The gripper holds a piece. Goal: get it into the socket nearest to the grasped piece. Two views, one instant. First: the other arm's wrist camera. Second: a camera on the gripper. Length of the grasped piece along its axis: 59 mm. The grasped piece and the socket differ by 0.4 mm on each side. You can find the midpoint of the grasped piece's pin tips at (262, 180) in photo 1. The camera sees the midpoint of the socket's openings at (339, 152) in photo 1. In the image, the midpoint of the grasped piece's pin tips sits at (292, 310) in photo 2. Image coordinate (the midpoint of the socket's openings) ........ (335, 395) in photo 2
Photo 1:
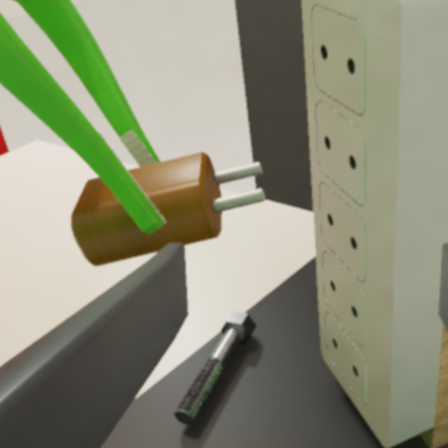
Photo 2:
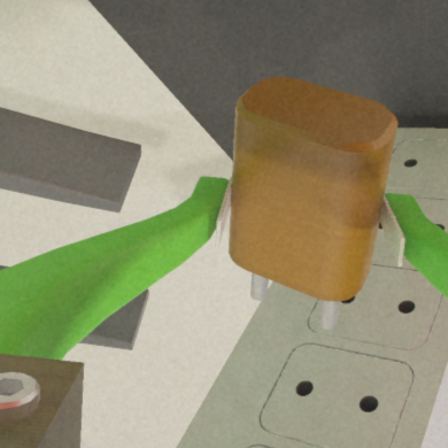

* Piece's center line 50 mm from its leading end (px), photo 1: (117, 215)
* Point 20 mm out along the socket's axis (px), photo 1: (288, 165)
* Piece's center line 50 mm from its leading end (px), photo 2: (312, 144)
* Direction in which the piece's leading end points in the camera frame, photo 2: [-0.05, 0.86, 0.51]
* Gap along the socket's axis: 31 mm
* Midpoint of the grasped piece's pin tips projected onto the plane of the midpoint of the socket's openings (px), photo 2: (324, 389)
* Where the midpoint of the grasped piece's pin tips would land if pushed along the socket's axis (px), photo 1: (344, 159)
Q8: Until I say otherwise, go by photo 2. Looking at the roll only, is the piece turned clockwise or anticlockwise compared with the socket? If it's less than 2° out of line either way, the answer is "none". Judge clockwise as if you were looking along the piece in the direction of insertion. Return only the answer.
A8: none
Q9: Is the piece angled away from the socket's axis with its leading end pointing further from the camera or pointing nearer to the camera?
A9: Further
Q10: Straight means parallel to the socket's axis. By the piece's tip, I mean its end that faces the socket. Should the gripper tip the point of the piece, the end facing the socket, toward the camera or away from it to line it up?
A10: Toward the camera
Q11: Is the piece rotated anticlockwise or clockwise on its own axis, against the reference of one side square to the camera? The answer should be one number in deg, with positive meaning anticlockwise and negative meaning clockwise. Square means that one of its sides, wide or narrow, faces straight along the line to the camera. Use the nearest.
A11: -19
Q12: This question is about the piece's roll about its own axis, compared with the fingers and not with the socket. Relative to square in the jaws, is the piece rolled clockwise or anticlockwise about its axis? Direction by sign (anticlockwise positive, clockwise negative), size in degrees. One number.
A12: -22
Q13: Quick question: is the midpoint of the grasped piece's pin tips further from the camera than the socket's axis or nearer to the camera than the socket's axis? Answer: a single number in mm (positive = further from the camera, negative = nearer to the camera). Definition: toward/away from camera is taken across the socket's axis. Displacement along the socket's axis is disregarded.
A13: 3
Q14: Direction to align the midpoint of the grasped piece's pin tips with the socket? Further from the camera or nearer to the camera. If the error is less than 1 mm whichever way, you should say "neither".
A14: Nearer
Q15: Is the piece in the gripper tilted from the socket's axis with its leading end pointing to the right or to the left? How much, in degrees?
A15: Left, 20°
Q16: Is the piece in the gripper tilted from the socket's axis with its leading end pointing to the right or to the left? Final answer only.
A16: Left
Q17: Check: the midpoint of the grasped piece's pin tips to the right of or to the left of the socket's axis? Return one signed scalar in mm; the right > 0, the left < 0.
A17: -2
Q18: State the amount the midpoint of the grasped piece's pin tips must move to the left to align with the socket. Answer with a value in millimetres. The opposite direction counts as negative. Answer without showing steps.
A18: -2
